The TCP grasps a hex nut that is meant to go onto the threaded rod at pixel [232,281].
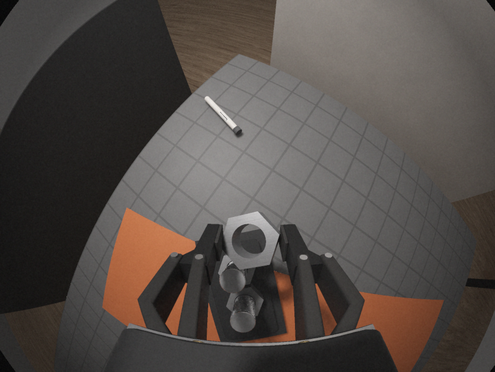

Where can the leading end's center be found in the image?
x=254, y=238
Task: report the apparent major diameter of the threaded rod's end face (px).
25 px
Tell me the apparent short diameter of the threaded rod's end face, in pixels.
23 px
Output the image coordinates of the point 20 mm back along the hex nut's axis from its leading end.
x=248, y=241
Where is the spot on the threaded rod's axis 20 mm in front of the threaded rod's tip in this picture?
x=229, y=287
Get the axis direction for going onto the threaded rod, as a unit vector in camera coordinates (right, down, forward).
[-0.01, 0.24, 0.97]
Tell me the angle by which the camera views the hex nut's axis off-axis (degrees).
13 degrees
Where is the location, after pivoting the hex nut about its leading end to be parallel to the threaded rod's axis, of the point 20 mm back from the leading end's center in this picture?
x=255, y=239
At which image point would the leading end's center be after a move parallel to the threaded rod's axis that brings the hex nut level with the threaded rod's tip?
x=254, y=238
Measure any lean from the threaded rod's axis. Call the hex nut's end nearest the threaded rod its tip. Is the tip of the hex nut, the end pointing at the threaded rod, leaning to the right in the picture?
Yes
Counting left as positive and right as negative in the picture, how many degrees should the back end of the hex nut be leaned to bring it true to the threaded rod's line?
-13°
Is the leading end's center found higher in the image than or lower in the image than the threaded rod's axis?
Higher
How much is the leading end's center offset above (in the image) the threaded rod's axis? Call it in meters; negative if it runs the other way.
0.0385
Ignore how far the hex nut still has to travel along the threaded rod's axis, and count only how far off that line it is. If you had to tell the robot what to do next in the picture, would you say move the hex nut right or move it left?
I'd say move it left.
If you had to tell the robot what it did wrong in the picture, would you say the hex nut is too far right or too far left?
I'd say it's too far right.
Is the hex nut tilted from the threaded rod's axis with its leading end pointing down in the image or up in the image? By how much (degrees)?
Up, 3 degrees
